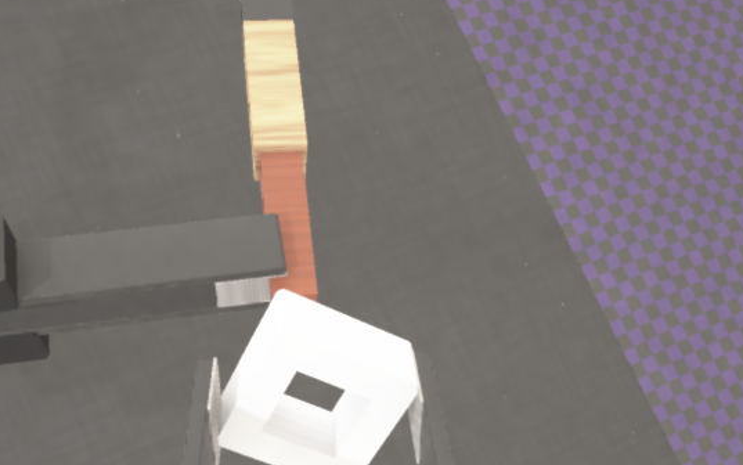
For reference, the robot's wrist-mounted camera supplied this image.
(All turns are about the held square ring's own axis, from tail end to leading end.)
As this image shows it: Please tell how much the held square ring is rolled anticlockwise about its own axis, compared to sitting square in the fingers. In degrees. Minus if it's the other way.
-28.0
